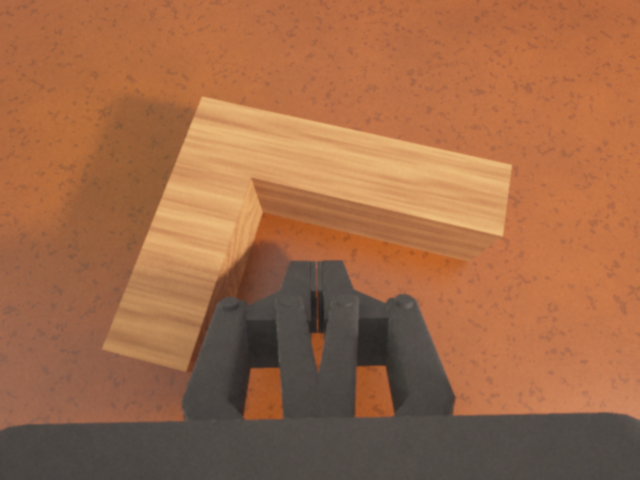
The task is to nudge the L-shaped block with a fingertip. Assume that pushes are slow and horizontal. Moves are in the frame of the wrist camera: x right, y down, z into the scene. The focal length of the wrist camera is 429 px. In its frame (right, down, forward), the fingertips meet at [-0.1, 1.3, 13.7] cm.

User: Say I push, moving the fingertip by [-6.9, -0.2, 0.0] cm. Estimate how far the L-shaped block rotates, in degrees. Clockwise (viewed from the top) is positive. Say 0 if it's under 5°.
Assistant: 42
